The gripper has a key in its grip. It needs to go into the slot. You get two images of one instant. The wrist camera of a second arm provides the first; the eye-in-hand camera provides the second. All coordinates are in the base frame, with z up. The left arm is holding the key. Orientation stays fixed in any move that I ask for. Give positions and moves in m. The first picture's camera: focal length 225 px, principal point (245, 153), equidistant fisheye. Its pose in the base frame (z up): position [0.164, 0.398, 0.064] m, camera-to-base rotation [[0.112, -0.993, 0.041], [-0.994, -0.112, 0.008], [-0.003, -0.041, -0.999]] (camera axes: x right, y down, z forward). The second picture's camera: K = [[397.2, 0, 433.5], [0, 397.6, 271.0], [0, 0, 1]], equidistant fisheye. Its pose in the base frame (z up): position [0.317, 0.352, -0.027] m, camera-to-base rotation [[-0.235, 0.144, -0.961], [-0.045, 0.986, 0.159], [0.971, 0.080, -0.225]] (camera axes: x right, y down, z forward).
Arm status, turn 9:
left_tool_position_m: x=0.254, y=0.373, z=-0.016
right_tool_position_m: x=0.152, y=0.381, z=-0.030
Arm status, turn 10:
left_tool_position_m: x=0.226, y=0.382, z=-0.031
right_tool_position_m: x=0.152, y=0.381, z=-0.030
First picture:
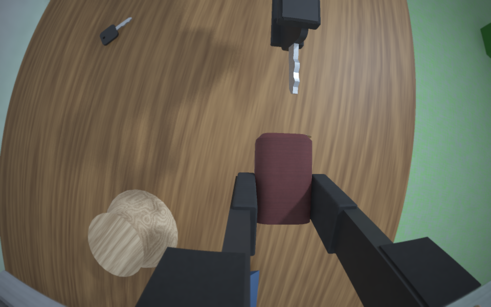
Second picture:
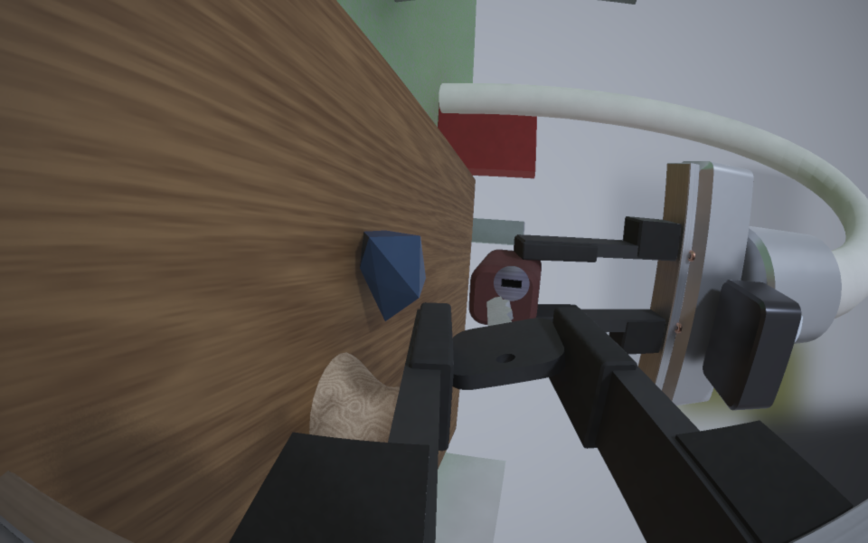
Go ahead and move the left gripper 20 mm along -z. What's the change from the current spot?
x=0.000, y=0.000, z=-0.020
